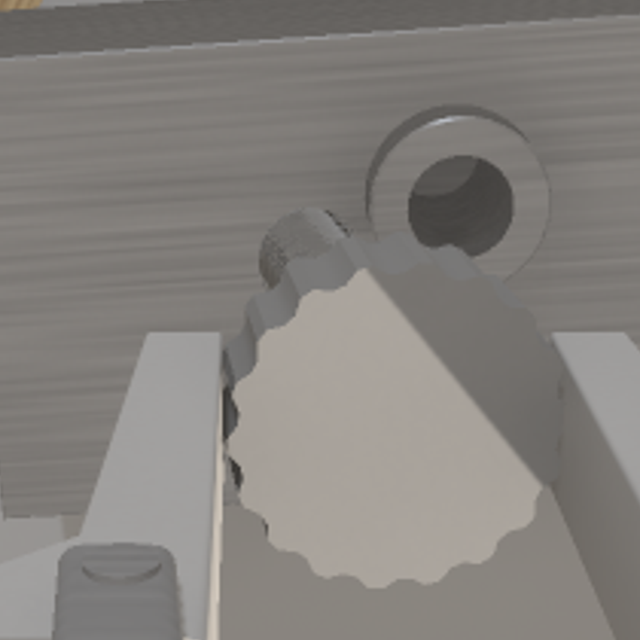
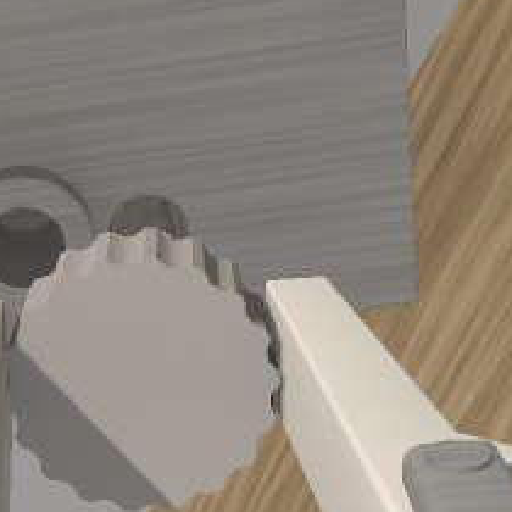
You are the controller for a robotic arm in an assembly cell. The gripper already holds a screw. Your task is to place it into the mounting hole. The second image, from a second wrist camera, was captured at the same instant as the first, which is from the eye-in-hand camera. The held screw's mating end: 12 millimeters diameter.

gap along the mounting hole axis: 9 mm
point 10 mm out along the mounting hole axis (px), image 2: (23, 267)
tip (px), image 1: (308, 256)
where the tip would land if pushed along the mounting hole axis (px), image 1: (305, 236)
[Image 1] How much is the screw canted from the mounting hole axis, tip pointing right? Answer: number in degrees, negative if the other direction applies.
-6
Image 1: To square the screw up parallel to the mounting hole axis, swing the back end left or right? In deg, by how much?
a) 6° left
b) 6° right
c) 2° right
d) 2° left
a
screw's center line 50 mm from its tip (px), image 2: (140, 365)
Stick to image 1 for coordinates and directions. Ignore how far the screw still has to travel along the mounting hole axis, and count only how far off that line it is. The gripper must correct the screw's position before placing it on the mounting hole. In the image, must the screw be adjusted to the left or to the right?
To the right
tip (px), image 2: (149, 233)
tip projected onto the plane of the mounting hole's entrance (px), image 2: (144, 216)
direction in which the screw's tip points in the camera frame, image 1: [-0.10, -0.35, 0.93]
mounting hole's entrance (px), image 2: (23, 248)
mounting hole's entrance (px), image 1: (460, 208)
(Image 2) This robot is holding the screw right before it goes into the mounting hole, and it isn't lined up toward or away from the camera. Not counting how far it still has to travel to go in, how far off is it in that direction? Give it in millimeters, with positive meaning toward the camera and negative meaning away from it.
+2 mm
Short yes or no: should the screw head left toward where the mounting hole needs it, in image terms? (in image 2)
Yes
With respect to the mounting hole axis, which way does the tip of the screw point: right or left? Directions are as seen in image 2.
right
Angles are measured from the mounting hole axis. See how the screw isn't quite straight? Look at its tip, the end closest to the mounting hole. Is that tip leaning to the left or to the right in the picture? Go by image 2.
Right
